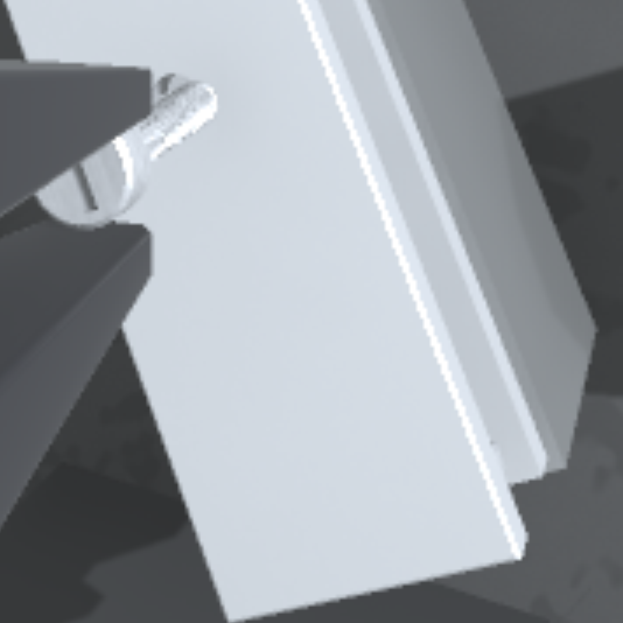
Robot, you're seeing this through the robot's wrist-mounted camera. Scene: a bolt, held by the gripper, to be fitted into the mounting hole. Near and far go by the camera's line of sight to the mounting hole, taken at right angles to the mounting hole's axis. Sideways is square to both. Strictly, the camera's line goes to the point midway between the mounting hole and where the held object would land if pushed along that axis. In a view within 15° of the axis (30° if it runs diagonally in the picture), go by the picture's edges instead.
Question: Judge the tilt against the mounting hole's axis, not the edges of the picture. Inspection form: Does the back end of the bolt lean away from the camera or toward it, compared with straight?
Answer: The back end leans 2° toward the camera.

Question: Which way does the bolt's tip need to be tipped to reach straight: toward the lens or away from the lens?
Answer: Toward the lens, by 2°.

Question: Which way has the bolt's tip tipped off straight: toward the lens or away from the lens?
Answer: Away from the lens, by 2°.

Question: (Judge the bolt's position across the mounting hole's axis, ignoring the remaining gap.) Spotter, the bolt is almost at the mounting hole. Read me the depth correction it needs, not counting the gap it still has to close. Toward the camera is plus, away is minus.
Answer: -2.4 mm

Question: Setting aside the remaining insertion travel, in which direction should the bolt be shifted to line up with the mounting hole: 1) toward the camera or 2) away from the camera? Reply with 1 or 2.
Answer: 2

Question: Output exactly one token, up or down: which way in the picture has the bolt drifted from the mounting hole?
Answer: down

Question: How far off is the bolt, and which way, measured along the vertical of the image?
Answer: 1.3 mm toward the bottom
